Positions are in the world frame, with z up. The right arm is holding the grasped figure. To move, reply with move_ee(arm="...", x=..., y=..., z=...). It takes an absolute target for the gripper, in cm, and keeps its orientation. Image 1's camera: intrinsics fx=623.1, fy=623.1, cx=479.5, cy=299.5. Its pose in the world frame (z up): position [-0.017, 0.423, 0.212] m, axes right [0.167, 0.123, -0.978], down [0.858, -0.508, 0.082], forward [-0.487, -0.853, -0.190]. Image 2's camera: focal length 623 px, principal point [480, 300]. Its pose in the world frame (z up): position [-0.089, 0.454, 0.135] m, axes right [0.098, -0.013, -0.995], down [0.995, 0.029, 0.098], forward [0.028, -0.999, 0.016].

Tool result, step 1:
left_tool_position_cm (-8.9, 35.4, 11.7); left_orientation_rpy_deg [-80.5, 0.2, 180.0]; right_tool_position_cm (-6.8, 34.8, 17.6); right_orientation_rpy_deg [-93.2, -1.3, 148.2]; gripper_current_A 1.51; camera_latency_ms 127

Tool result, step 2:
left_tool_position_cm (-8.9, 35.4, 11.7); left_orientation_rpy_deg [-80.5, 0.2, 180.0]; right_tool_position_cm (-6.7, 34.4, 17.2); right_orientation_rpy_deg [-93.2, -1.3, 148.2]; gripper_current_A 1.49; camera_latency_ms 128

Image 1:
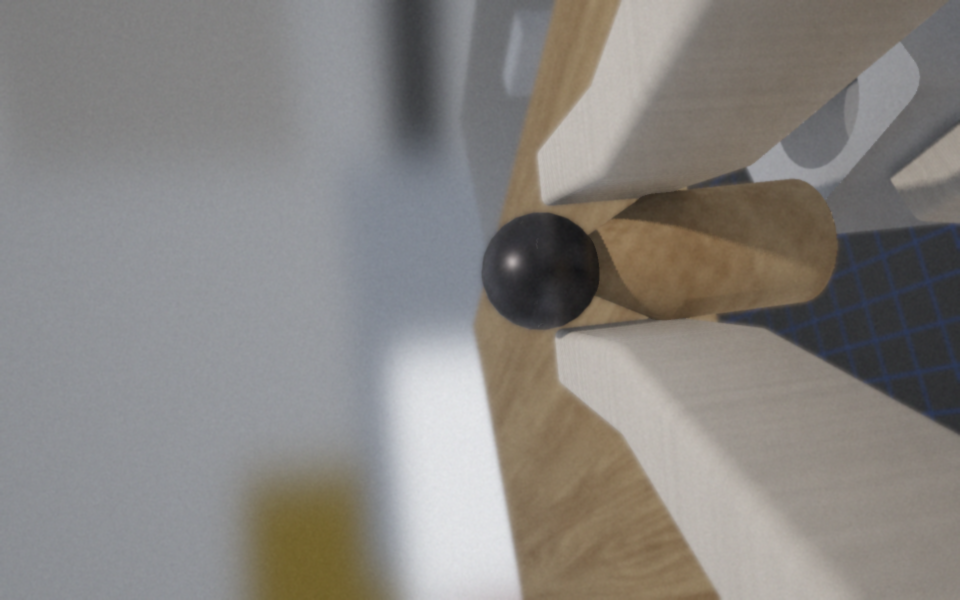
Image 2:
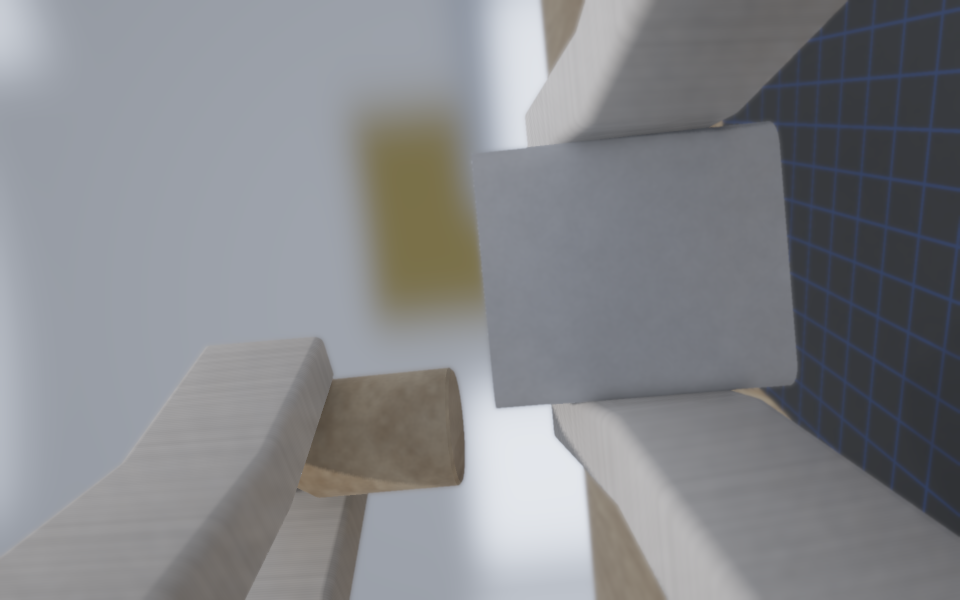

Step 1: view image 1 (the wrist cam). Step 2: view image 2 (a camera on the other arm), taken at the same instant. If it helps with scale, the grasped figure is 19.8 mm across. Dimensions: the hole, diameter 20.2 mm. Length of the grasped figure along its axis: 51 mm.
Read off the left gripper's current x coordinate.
-8.9 cm

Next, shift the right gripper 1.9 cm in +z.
move_ee(arm="right", x=-6.7, y=34.4, z=19.1)
